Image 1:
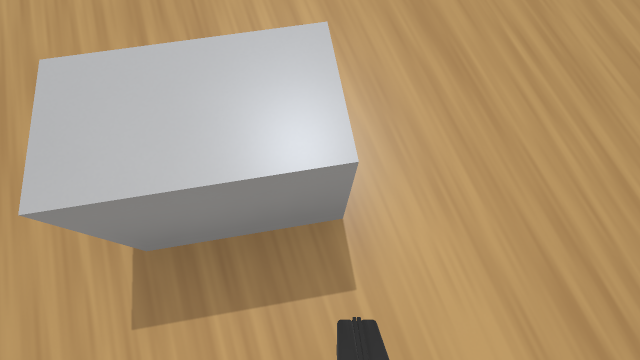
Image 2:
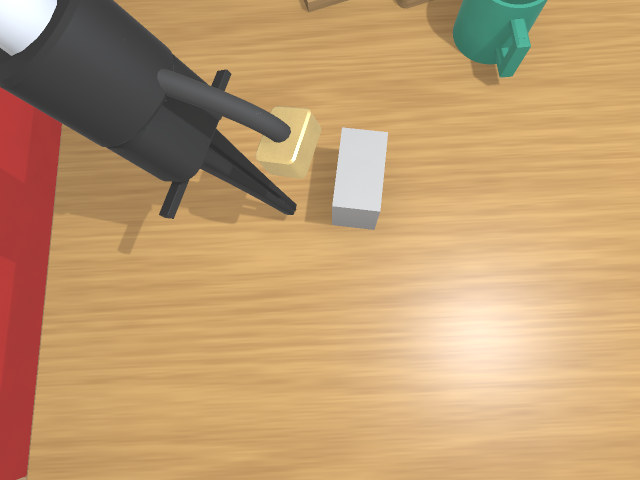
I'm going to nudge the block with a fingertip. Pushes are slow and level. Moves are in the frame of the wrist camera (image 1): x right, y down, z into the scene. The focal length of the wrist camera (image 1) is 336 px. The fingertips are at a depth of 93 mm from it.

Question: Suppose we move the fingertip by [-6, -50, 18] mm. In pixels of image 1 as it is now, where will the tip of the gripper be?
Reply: [331, 155]

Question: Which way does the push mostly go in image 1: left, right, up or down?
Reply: up

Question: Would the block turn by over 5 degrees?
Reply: Yes.
